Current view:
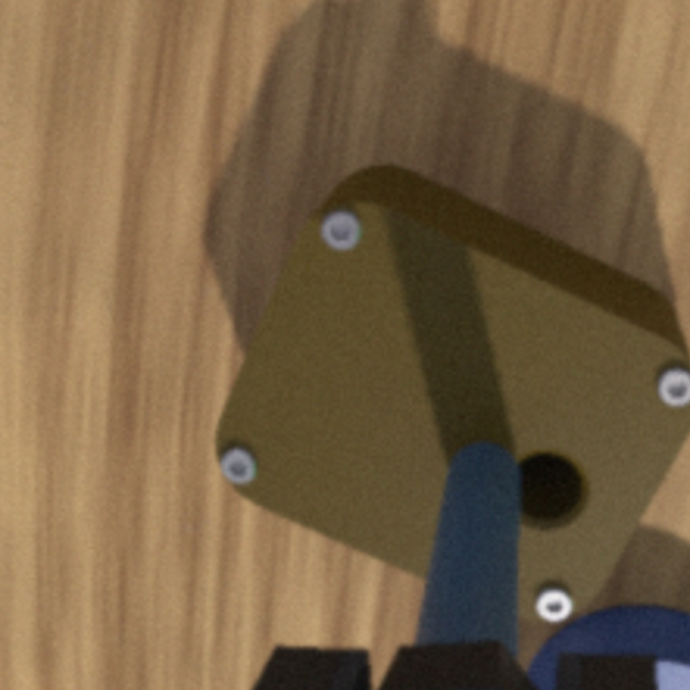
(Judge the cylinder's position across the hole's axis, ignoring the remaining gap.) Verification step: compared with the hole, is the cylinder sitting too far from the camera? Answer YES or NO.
NO

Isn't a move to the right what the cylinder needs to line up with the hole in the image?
Yes

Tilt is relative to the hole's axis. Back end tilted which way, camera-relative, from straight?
Toward the camera.

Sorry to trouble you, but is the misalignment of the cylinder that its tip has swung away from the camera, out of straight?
Yes

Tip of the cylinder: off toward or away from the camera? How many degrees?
Away, 7°
